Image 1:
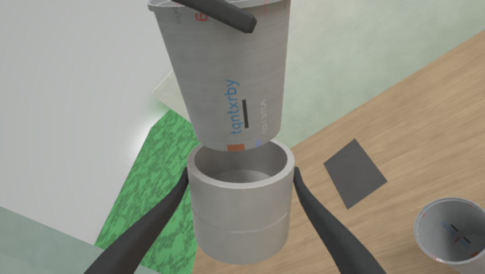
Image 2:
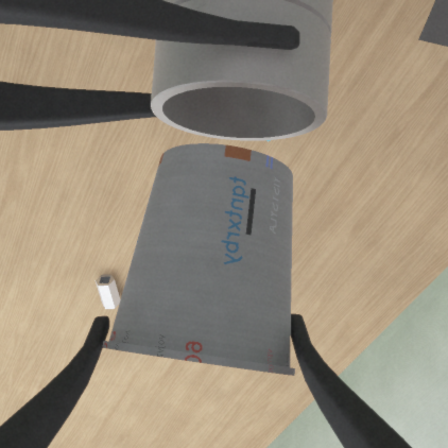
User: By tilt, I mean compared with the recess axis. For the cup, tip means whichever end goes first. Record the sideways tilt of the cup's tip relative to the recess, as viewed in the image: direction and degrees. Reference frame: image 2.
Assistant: Right, 4°
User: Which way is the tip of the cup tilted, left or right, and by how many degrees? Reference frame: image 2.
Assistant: Right, 4 degrees
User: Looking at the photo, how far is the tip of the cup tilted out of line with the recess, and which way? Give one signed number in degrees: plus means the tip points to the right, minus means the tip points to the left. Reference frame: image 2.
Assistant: 4°
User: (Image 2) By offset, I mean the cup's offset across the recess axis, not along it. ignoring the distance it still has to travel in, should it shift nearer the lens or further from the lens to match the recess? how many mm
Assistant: further from the lens, 1.9 mm
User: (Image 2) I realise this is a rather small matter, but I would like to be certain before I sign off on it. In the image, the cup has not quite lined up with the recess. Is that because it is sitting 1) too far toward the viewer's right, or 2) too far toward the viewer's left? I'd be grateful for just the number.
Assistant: 2
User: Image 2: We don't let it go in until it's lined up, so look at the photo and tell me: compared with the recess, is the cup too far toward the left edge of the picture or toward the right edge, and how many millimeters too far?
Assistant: Toward the left edge, 2.6 mm
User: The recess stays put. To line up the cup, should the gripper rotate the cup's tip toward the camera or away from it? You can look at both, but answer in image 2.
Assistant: Rotate the tip 6° toward the camera.
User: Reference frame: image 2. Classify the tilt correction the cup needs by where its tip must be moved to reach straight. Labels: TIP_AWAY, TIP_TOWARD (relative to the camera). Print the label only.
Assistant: TIP_TOWARD
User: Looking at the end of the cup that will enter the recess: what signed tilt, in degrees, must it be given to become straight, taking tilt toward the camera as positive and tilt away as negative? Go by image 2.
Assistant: 6°
